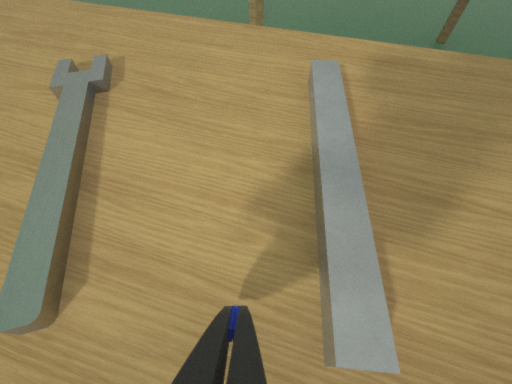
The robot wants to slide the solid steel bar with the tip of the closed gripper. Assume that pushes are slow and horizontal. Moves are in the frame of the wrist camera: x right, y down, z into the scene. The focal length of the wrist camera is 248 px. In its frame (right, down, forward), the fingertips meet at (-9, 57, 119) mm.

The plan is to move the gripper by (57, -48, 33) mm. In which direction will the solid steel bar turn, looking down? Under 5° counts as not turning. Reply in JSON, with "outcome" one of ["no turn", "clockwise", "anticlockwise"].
{"outcome": "anticlockwise"}
